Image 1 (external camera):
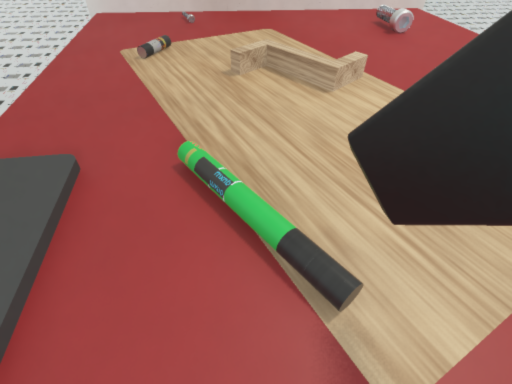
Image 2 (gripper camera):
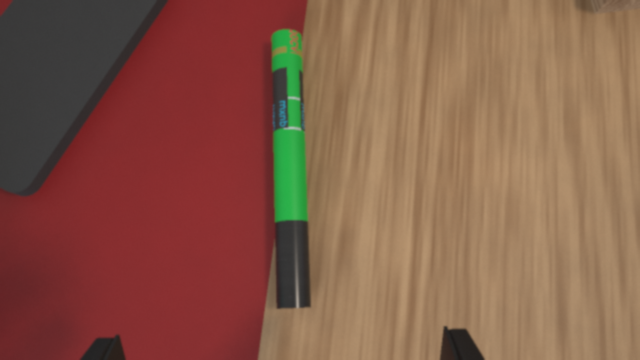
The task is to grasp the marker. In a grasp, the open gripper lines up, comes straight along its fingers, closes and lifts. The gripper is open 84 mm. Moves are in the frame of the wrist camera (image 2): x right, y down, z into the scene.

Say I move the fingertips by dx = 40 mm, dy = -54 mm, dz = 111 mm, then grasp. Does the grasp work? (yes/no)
no

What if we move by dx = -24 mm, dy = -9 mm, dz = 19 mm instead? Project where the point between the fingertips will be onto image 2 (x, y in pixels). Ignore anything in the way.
(209, 298)

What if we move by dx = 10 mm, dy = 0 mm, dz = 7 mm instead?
(322, 339)
